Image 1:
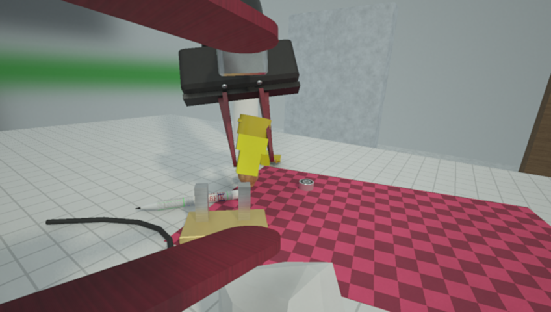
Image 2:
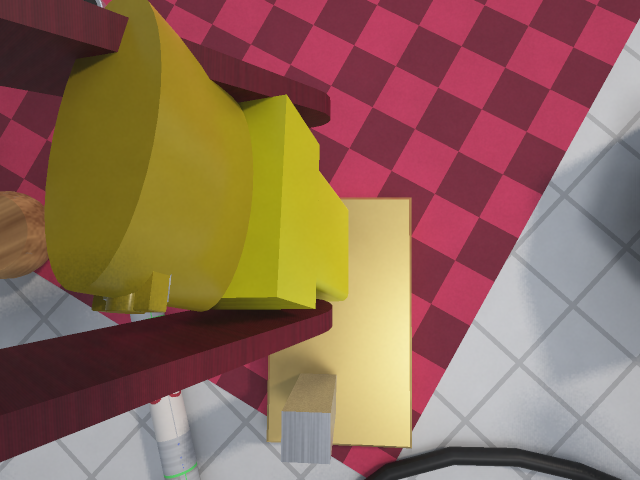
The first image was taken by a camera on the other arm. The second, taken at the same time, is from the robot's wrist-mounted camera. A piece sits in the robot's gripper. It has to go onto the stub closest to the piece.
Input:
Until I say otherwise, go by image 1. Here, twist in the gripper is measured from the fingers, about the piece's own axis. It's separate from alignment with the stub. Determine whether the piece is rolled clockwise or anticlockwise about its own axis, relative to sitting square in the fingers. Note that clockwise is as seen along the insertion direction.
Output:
anticlockwise

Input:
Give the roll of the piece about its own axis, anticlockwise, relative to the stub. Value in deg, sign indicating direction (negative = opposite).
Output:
1

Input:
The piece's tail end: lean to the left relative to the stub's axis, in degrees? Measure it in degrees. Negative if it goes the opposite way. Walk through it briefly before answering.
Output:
Leading end at [246, 173]
50 mm back along its center line: [255, 121]
If it were straight, that would be at [246, 120]
The difference has a component of 9.4 px to the right
At about 1.1 px/mm, that's 9.4 / 1.1 = 8.5 mm
Its tail end leans asin(8.5 / 50) = 10° that way, so its leading end points to the left
Answer: -10

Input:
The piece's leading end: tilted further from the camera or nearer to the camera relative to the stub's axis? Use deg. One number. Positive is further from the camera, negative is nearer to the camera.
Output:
-14

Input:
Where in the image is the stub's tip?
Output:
[244, 184]

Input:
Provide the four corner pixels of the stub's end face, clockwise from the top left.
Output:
[238, 182], [249, 182], [250, 186], [238, 187]

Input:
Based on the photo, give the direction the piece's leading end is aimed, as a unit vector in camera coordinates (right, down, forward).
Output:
[-0.18, 0.98, 0.04]

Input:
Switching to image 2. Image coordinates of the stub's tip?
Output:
[308, 263]

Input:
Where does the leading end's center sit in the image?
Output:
[302, 254]

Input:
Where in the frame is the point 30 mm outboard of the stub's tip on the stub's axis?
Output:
[289, 260]

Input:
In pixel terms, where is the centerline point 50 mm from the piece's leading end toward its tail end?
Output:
[134, 146]

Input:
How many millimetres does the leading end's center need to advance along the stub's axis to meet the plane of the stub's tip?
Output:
11.0 mm

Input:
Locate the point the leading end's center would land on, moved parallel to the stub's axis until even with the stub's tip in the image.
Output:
[308, 256]

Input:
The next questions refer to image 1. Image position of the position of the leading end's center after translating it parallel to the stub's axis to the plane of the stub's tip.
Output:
[245, 184]

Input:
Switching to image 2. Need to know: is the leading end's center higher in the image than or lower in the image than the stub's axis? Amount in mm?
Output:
higher, 1.6 mm

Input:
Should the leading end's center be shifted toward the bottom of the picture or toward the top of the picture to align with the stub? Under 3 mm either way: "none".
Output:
none

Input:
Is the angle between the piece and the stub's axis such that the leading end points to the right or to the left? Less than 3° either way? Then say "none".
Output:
right

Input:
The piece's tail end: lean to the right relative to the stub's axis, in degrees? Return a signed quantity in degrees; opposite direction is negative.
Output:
-13
